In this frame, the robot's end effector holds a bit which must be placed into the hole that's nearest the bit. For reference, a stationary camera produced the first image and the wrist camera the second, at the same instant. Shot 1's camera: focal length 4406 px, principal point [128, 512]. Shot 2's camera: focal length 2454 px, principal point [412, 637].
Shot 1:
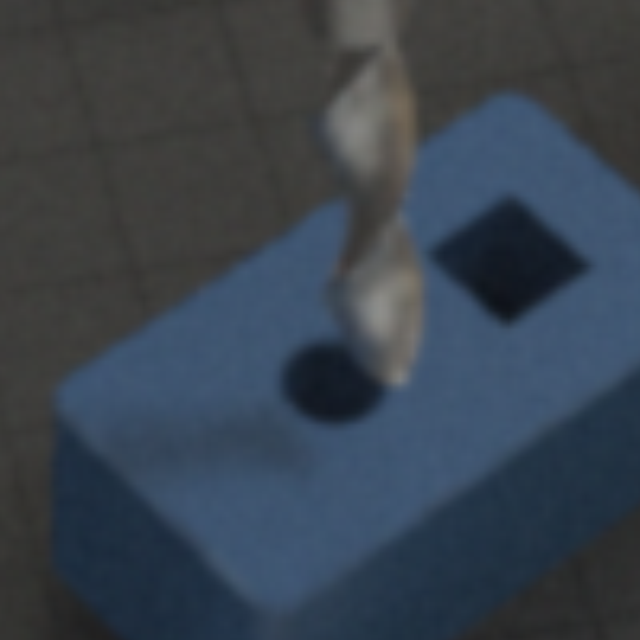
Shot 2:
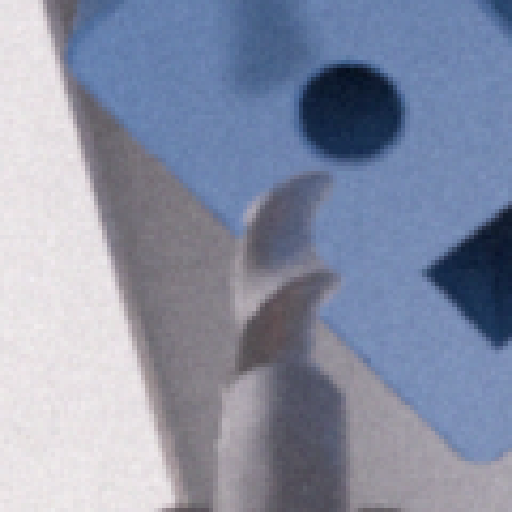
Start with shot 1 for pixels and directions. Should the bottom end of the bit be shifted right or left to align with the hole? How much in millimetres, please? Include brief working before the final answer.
Leading end at [375, 350], hole at [333, 379]
Gap along the axis ≈ 10.5 mm
Pushed straight in, it lands at [367, 425]
Its miss has a component of 38.7 px right
Scale that way ≈ 11.92 px/mm
Offset = 38.7 / 11.92 = 3.2 mm
Answer: Left, 3.2 mm
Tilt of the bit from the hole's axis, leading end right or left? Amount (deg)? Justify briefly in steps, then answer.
Leading end at [375, 350]
30 mm back along its center line: [361, 107]
If it were straight, that would be at [401, 114]
The difference has a component of 40.7 px left
At about 13.14 px/mm, that's 40.7 / 13.14 = 3.1 mm
Its back end leans asin(3.1 / 30) = 6° that way, so its leading end points right
Answer: Right, 6 deg
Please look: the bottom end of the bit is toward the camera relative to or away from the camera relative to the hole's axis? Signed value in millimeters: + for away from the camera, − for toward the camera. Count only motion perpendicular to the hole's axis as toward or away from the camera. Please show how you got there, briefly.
Shot 1: leading end at [375, 350], hole at [333, 379]
Shot 2: leading end at [290, 201], hole at [350, 114]
Let g be the gap along the axis, d the offset away from shot 1's camera, and s the offset to the right in shot 1
s ≈ 3.2 mm
In shot 1 it looks 2.7 mm out along the axis: 0.6 g + 0.8 d - 0.01 s = 2.7
In shot 2 it looks -4.6 mm across the axis (right is positive): 1.0 d - 0.06 s = -4.6
Solving: g = 10.4 mm, d = -4.4 mm
Answer: -4.4
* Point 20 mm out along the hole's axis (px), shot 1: [347, 231]
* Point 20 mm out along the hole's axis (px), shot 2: [347, 223]
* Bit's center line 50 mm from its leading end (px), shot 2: [283, 479]
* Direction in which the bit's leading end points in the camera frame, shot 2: [-0.03, -0.50, 0.86]
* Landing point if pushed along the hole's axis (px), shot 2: [294, 146]
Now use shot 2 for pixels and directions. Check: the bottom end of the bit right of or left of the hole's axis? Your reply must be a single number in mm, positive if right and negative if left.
-4.5
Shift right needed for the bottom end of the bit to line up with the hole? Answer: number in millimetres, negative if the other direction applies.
4.5
